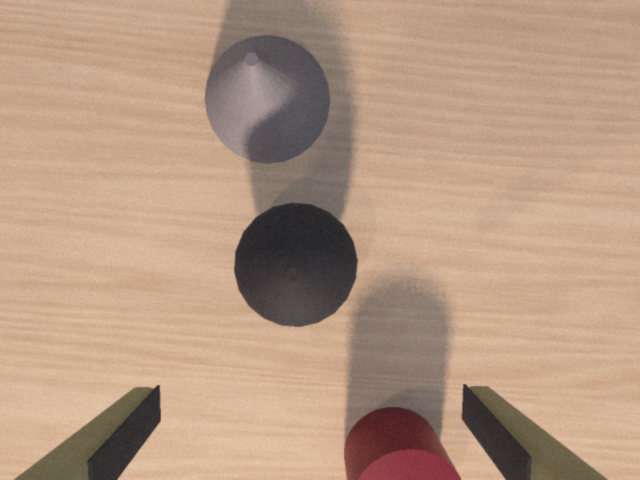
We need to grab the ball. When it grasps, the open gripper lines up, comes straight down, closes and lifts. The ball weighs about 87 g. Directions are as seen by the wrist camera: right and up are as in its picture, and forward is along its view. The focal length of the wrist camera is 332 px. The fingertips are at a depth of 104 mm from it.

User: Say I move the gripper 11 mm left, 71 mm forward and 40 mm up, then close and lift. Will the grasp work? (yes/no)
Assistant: yes

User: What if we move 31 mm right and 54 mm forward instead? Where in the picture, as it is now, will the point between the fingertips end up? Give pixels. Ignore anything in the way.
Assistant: (379, 346)

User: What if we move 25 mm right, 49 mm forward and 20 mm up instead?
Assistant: (369, 307)
